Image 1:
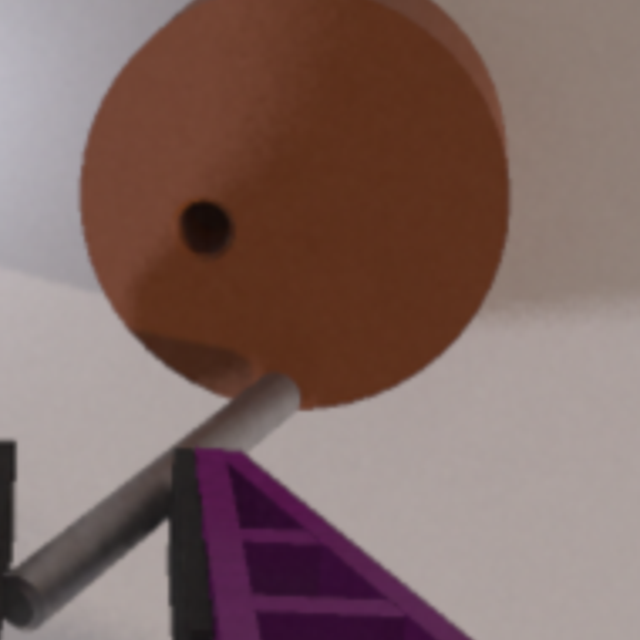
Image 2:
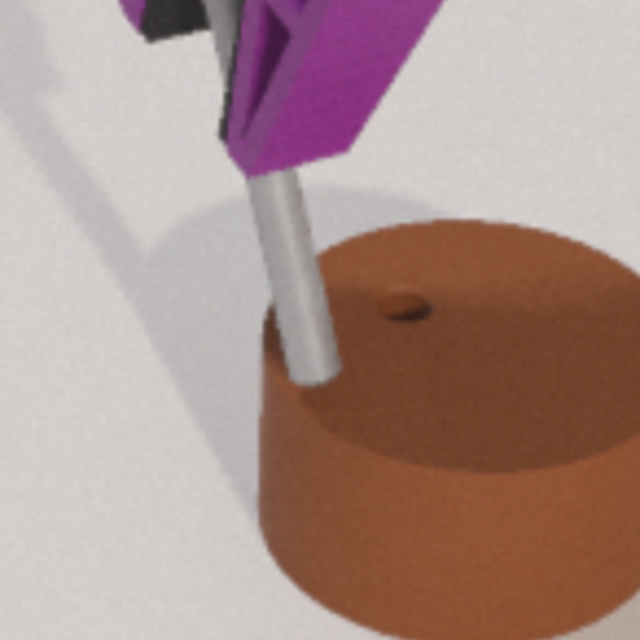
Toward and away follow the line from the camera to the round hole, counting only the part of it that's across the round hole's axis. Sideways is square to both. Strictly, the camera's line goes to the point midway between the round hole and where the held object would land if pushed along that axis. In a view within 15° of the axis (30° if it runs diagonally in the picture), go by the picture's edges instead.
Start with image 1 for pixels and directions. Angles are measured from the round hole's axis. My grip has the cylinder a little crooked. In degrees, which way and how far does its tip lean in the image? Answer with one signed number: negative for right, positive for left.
-17°

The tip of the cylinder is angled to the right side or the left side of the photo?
It is angled to the right side.

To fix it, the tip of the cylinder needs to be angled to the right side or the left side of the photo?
It needs to be angled to the left side.

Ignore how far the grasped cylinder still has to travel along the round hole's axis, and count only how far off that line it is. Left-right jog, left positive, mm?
14 mm

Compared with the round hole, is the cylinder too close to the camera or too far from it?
Too far

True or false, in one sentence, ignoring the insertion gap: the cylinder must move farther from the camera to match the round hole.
False, it must not move farther from the camera.

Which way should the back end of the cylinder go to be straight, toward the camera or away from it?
Toward the camera, by 10°.
